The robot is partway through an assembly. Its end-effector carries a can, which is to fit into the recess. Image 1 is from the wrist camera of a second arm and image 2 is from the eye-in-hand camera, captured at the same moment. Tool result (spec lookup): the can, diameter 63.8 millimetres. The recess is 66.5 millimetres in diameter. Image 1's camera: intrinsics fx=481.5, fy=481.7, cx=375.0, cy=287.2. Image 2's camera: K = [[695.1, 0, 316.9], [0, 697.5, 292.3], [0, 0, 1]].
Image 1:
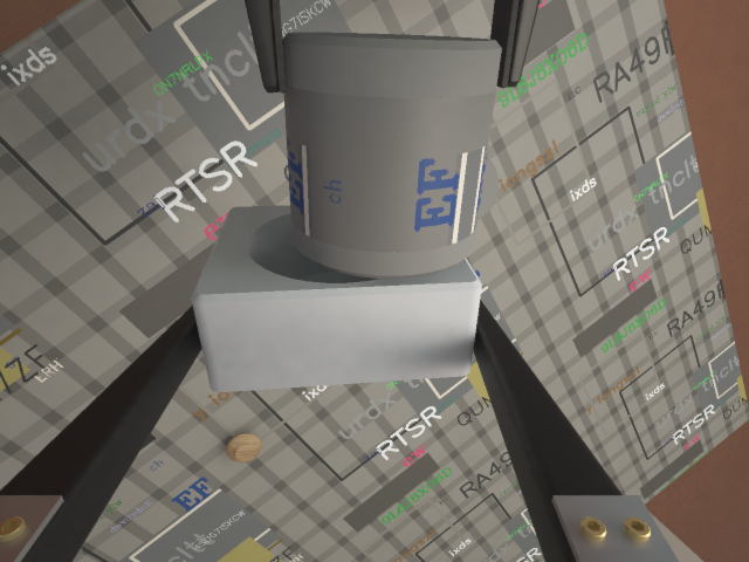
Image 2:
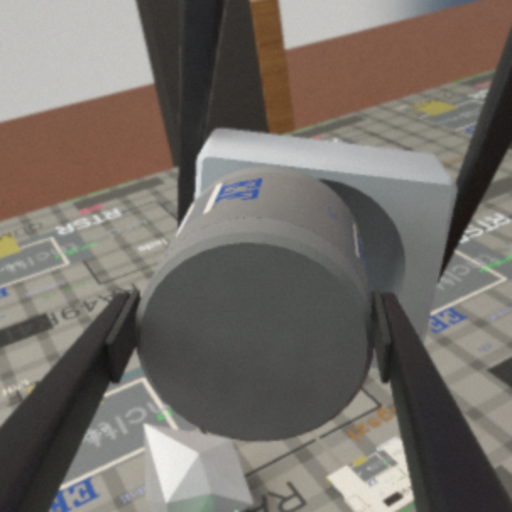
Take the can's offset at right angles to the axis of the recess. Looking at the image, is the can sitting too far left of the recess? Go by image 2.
Yes

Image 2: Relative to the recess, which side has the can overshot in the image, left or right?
Left

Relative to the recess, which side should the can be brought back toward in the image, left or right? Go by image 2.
Right

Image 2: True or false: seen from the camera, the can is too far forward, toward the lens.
True

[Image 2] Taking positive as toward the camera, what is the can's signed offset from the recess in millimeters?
+5 mm

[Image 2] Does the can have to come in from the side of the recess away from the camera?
No
